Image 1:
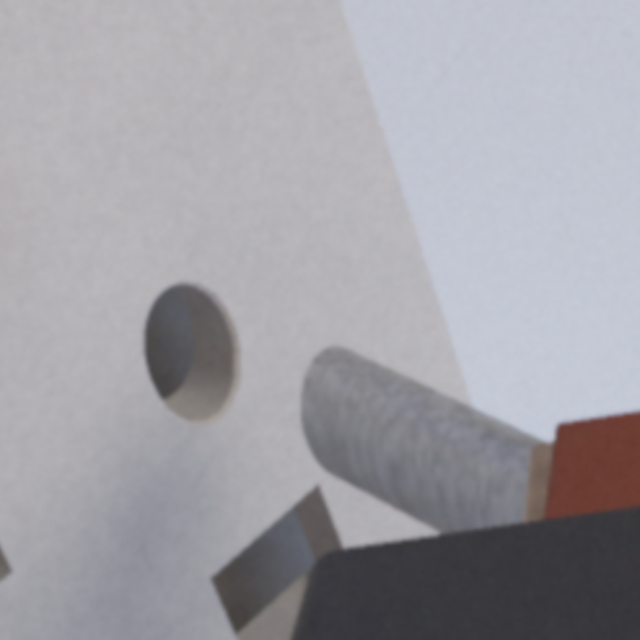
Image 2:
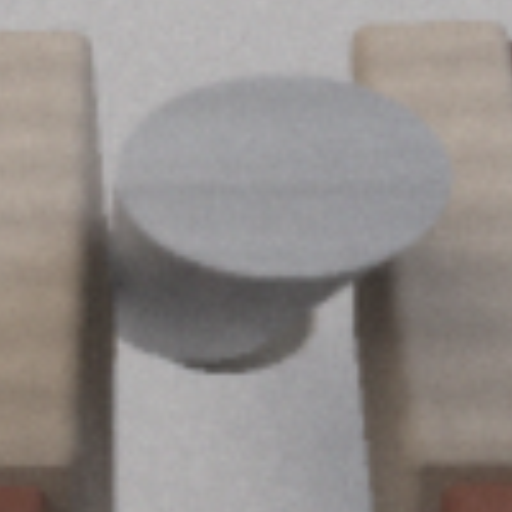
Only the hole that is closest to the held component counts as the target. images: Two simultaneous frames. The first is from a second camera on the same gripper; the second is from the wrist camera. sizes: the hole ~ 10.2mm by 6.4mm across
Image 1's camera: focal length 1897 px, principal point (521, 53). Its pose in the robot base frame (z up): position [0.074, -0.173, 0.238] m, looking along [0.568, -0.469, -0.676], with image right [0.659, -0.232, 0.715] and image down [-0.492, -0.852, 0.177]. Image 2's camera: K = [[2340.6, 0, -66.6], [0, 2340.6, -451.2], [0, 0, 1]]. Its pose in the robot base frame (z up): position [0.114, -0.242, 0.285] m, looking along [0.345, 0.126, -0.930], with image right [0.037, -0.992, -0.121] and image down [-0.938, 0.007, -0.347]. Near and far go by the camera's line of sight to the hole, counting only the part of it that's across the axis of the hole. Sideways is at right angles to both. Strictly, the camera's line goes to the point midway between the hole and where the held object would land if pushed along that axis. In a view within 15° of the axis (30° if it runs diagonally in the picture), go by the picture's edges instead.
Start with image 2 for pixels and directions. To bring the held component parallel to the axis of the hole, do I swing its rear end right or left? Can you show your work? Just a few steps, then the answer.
Tip at (193, 303)
50 mm back along its center line: (266, 198)
If it were straight, that would be at (165, 227)
The difference has a component of 102.6 px right
At about 32.78 px/mm, that's 102.6 / 32.78 = 3.1 mm
Its rear end leans asin(3.1 / 50) = 4° that way, so its tip points left
=> Left
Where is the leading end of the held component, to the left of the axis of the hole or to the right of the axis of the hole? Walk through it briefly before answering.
Tip at (193, 303), hole at (222, 314)
Gap along the axis ≈ 15.1 mm
Pushed straight in, it lands at (198, 316)
Its miss has a component of 23.9 px left
Scale that way ≈ 17.79 px/mm
Offset = 23.9 / 17.79 = 1.3 mm
=> Left
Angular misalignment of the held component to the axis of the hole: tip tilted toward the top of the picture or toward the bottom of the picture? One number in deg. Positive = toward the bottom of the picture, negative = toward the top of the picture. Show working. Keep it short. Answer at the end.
Tip at (193, 303)
50 mm back along its center line: (266, 198)
If it were straight, that would be at (165, 227)
The difference has a component of 28.5 px toward the top of the picture
At about 33.77 px/mm, that's 28.5 / 33.77 = 0.8 mm
Its rear end leans asin(0.8 / 50) = 1° that way, so its tip points toward the bottom of the picture
=> 1
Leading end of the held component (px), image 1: (340, 412)
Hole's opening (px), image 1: (193, 354)
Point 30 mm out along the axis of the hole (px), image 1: (532, 516)
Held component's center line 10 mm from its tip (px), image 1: (465, 475)
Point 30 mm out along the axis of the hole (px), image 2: (217, 285)
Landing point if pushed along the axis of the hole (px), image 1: (184, 339)
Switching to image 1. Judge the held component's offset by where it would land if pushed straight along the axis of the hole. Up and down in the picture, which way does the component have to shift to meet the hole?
Down
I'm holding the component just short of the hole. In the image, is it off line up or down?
up
